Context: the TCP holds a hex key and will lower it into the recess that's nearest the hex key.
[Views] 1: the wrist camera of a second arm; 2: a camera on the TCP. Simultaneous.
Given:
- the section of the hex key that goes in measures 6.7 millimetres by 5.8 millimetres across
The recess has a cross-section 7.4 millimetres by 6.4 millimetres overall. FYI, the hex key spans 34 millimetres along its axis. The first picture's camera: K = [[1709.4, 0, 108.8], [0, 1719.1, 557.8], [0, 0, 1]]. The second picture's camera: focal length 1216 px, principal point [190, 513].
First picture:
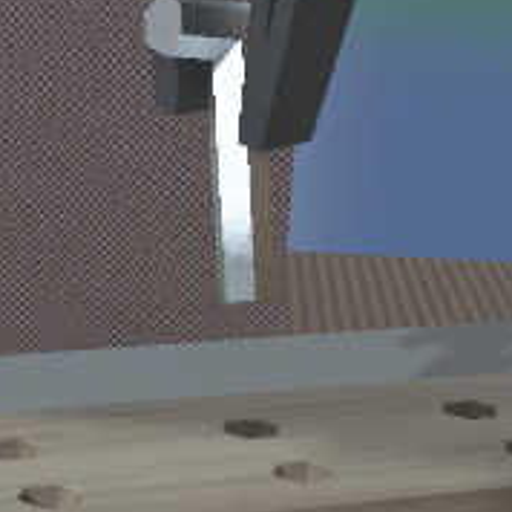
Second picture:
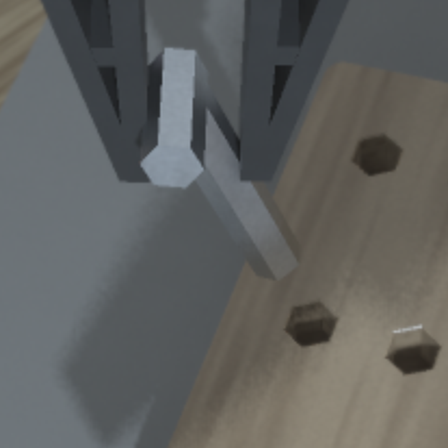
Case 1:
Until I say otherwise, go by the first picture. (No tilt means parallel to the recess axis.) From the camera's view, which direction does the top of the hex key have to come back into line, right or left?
Right

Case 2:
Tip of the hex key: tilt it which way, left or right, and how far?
7° to the left

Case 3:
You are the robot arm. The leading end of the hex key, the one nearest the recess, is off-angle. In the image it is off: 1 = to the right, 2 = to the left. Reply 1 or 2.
1

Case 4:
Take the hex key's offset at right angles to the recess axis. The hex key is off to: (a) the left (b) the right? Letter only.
a

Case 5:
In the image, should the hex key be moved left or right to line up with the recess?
Right

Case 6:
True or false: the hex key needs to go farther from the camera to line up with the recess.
False

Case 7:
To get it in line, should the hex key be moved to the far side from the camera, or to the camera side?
To the camera side, 3 mm.

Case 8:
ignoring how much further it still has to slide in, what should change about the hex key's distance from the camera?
make it closer

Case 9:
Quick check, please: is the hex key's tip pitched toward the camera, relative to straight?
Yes

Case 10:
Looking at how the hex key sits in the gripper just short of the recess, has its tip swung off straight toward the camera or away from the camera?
Its tip has swung 16° toward the camera.

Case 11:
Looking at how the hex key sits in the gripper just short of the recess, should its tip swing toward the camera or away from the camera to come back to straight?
Its tip should swing 16° away from the camera.
